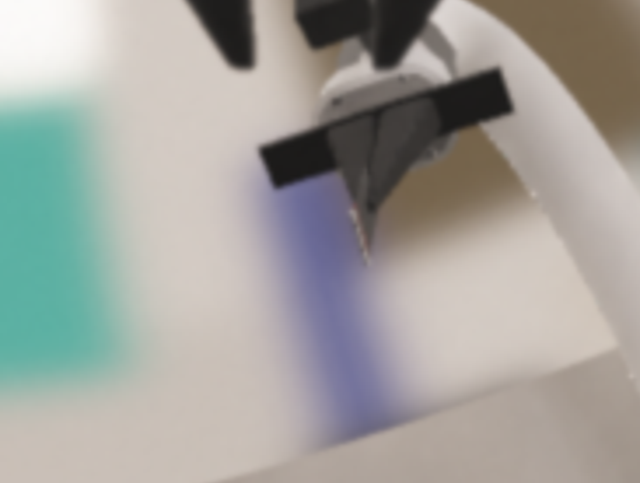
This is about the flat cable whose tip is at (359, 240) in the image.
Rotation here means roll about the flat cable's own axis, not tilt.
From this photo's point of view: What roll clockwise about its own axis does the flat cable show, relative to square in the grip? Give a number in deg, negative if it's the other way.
5
